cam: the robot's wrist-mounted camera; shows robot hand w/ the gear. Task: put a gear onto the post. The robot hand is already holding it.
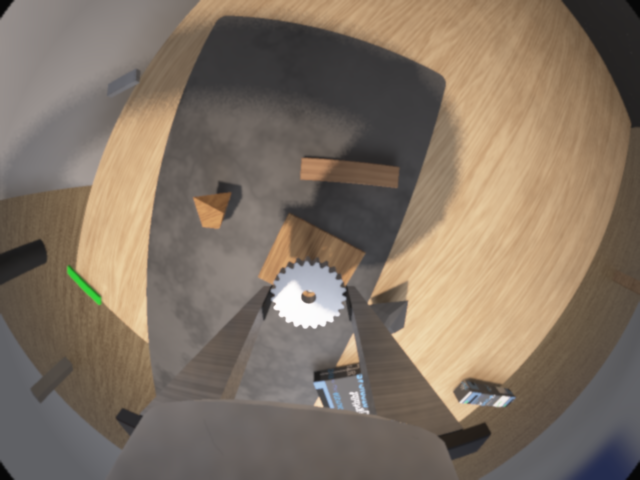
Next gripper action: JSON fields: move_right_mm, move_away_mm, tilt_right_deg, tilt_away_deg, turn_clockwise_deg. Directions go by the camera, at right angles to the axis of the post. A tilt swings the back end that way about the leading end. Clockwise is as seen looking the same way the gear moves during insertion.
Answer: {"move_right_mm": 0.6, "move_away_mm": -0.6, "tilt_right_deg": 0, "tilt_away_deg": 0, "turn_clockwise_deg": 0}
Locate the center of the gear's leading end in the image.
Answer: (309, 290)
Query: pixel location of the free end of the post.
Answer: (310, 288)
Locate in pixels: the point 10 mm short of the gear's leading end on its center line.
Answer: (308, 296)
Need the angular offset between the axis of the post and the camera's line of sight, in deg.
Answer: 26°
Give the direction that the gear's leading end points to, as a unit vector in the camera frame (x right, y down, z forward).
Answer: [0.00, -0.24, 0.97]
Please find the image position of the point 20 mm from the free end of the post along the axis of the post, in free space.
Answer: (308, 302)
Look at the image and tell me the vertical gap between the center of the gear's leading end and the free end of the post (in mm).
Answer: 1.2 mm
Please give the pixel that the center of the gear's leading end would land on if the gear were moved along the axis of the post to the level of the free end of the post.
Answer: (309, 289)
